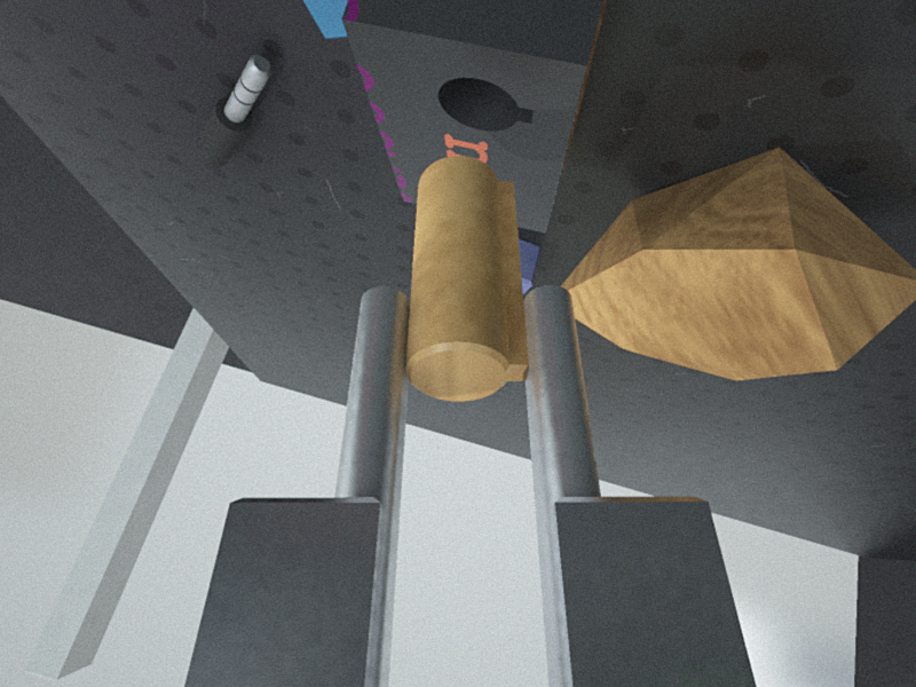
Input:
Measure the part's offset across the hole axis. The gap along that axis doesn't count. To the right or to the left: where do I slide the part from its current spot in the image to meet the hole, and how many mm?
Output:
To the left, 0.7 mm

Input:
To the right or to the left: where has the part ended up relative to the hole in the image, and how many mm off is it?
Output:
To the right, 0.7 mm

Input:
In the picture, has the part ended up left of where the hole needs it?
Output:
No

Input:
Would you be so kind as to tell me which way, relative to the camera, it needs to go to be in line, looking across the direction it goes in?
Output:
Toward the camera

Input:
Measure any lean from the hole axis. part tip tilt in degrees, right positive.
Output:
-10

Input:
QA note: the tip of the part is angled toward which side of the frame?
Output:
Left

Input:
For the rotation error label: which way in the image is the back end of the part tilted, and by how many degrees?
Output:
Right, 10°

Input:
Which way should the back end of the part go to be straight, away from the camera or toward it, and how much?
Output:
Away from the camera, 27 degrees.
